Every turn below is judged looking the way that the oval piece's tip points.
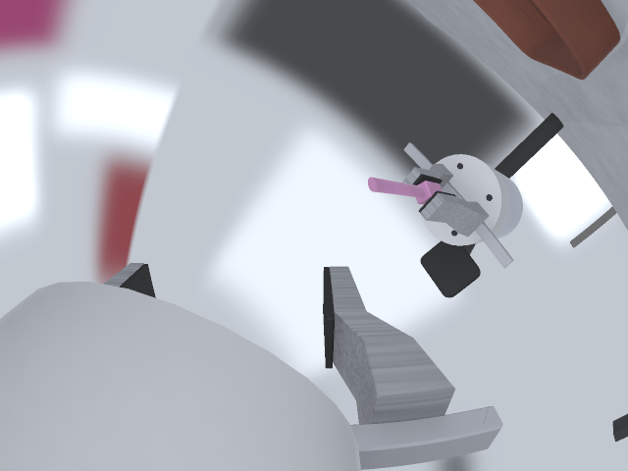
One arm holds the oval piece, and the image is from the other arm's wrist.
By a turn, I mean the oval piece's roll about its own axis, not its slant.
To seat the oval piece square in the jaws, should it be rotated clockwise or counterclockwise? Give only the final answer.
clockwise
